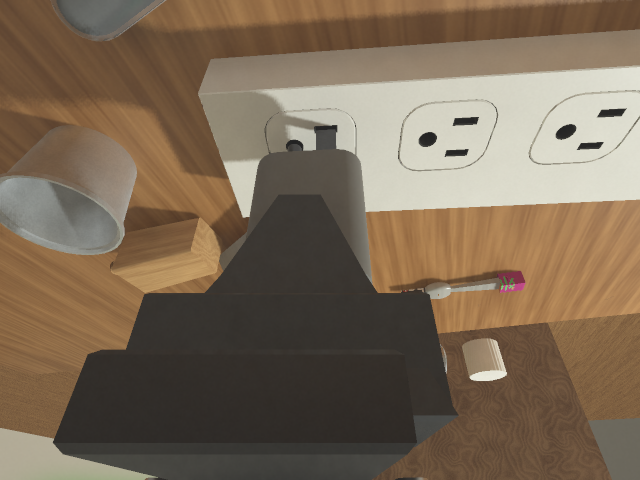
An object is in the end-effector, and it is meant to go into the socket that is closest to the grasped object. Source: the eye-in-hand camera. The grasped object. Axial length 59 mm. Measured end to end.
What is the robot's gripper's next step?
It's lined up and straight, so slide it straight in.
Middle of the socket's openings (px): (311, 146)
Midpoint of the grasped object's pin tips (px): (311, 147)
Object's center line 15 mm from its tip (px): (311, 178)
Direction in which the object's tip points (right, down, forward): [0.01, -0.79, 0.61]
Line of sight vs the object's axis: 38°
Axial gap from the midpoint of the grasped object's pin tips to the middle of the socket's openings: 1.1 mm
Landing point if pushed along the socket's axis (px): (312, 145)
